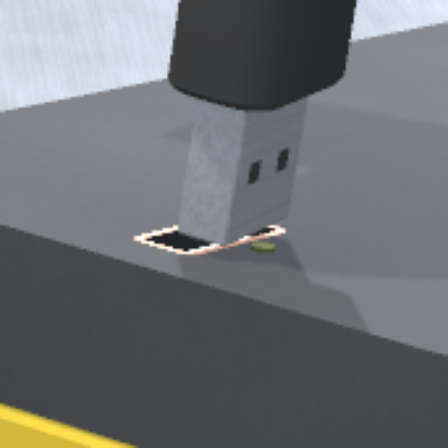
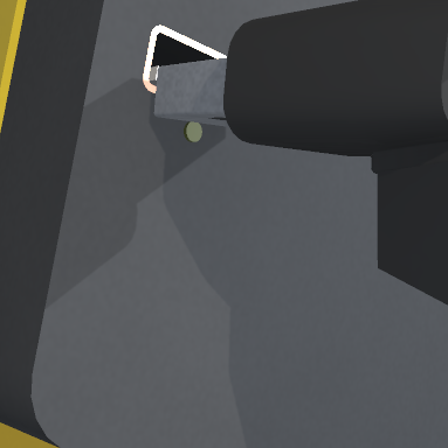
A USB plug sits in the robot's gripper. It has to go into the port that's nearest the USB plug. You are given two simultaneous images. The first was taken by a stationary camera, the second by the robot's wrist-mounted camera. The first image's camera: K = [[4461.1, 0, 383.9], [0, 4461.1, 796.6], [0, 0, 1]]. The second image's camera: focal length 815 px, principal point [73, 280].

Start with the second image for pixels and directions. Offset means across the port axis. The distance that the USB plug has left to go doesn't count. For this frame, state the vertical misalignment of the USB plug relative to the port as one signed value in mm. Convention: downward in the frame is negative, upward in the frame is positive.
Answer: -2.0 mm

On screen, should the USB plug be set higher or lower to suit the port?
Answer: higher

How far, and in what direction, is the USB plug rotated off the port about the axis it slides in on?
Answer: 11 degrees counterclockwise

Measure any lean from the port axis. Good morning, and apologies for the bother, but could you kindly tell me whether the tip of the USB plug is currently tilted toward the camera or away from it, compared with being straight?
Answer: Away

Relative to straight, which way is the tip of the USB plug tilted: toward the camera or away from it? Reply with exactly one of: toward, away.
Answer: away

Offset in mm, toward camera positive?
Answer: 1.4 mm

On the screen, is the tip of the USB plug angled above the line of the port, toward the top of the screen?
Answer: Yes

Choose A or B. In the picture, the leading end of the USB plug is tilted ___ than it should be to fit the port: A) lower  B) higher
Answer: B

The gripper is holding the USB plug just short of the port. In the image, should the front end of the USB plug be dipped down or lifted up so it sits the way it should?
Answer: down
